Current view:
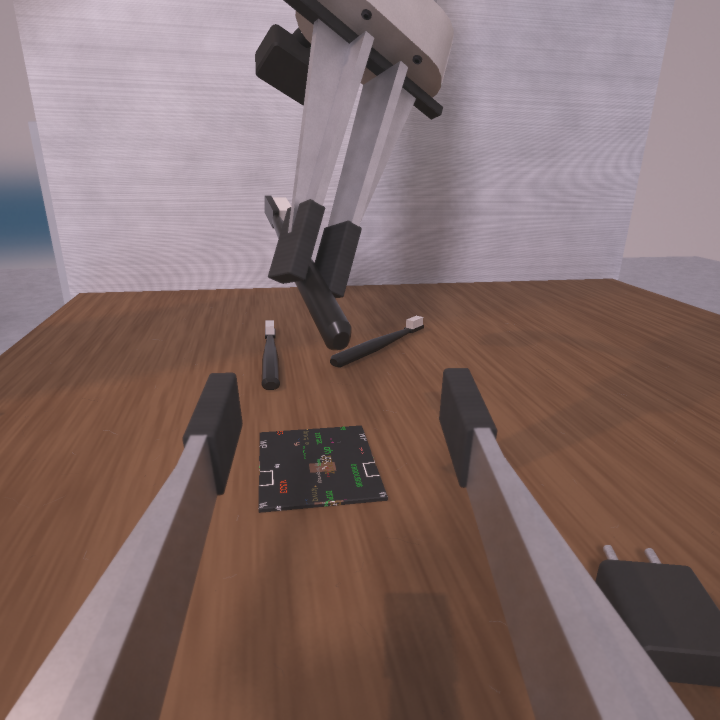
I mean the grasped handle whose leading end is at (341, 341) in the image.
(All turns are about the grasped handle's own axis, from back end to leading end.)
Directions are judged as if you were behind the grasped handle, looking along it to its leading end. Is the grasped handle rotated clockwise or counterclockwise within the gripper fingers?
Clockwise
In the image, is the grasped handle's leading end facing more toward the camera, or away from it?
Toward
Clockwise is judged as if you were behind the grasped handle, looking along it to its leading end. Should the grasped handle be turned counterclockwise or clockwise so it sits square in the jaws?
Counterclockwise
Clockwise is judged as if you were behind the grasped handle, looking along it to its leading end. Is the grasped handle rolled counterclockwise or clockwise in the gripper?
Clockwise
